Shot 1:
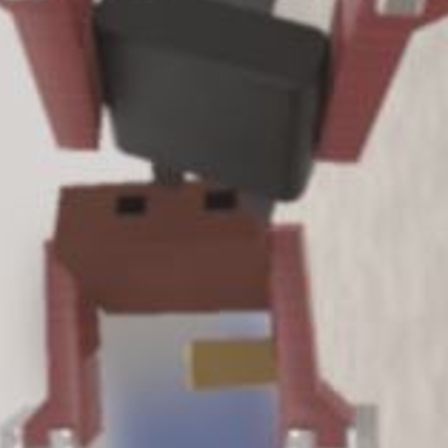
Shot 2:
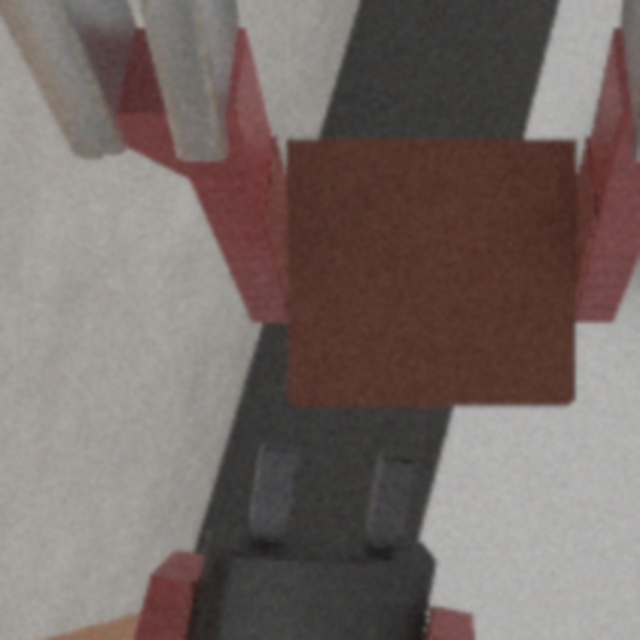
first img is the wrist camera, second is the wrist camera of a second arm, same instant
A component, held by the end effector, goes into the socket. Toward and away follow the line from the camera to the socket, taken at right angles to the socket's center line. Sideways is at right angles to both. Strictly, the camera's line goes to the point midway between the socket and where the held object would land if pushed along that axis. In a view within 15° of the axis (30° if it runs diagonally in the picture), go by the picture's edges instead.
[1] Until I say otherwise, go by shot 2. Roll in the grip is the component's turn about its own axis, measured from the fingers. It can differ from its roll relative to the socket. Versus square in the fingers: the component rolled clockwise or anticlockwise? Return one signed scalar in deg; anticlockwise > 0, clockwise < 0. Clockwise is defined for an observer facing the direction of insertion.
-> -19
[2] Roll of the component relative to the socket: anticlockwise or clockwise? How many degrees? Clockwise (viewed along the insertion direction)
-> 18° clockwise
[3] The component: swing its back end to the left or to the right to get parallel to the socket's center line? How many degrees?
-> 9° right
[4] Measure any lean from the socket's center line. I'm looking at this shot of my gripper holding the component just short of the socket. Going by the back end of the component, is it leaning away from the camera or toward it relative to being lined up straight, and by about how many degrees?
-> Away from the camera, 6°
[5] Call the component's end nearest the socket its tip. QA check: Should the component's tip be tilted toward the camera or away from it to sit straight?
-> The tip should be tilted 6° away from the camera.
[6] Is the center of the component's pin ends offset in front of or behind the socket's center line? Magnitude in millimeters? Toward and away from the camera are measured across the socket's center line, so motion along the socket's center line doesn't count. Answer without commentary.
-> 2.7 mm in front
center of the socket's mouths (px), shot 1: (175, 202)
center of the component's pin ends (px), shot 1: (214, 196)
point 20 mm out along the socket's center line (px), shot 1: (154, 162)
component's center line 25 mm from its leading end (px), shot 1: (212, 132)
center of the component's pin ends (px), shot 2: (339, 451)
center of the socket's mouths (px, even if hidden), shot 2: (402, 400)
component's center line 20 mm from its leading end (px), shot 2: (322, 555)
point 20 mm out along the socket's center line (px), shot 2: (402, 507)
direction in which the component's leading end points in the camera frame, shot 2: [0.17, -0.98, -0.11]
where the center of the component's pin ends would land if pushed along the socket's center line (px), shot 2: (339, 402)
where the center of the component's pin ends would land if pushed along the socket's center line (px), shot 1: (221, 213)
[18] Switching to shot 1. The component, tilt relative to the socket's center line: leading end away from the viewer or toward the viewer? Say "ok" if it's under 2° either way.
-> ok
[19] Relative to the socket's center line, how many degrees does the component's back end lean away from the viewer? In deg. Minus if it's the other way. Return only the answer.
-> 0
